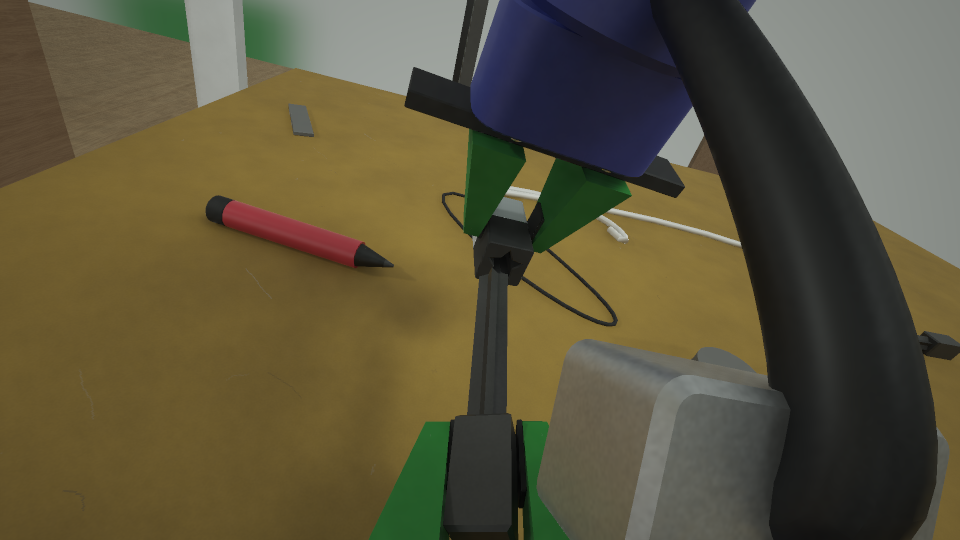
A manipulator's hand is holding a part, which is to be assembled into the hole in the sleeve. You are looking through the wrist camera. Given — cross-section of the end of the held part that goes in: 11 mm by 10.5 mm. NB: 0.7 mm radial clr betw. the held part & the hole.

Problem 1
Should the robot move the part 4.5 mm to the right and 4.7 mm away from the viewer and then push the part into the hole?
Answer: Not yet. Tilt the part's rear end 5.8° to the right and 2.2° away from the viewer, pivoting on its tip. Turn it 26.4° clockwise, as seen from its rear end. Then make that move, and guide it straight in.
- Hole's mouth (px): (503, 265)
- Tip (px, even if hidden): (494, 277)
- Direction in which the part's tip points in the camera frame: [0.05, -0.65, 0.76]
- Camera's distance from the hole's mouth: 17.2 cm
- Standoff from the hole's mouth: 11.8 mm
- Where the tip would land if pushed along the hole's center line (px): (492, 258)
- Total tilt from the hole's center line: 6.2°
